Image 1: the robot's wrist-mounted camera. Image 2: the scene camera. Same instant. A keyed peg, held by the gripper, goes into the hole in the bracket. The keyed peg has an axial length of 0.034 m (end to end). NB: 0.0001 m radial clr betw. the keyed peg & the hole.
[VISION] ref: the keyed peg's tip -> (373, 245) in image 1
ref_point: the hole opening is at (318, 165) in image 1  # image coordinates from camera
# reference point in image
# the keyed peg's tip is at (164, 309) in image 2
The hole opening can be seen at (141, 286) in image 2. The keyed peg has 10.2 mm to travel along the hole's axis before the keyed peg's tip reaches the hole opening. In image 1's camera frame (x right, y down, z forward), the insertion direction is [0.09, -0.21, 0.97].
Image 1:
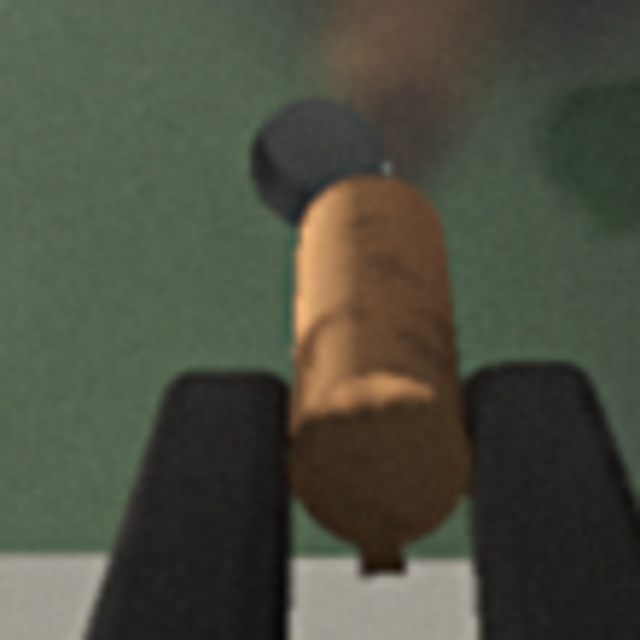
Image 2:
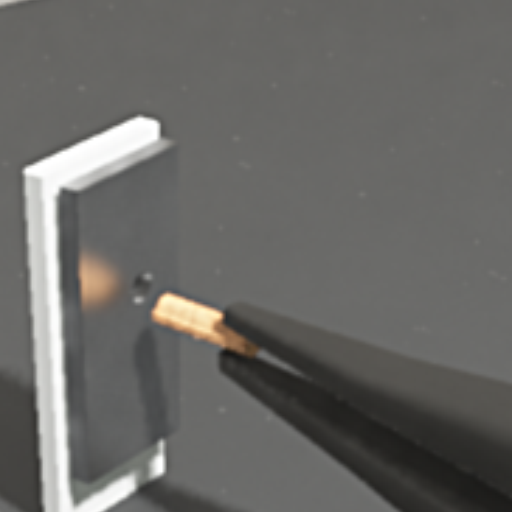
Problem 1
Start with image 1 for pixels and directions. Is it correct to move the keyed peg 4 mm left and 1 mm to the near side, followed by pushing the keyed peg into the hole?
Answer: No. Swing the keyed peg's back end 3 degrees left and 4 degrees to the far side, pivoting on its tip. Then make that move, and slide it straight in.
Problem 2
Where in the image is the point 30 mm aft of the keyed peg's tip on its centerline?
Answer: (378, 433)
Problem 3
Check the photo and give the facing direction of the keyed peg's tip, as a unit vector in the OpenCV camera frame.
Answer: [0.01, -0.15, 0.99]
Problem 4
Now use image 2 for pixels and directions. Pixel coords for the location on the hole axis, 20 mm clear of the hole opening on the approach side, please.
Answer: (192, 302)
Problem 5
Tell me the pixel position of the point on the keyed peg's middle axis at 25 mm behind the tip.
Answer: (231, 333)
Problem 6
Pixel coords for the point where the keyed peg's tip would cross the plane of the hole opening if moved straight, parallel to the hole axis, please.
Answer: (138, 300)
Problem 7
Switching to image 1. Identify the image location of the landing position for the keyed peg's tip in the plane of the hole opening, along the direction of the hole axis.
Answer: (383, 187)
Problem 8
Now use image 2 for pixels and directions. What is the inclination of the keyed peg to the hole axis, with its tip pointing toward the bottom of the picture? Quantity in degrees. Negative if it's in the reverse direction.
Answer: -2
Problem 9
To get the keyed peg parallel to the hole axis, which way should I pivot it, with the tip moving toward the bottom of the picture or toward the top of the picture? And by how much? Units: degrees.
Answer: down, 2 degrees
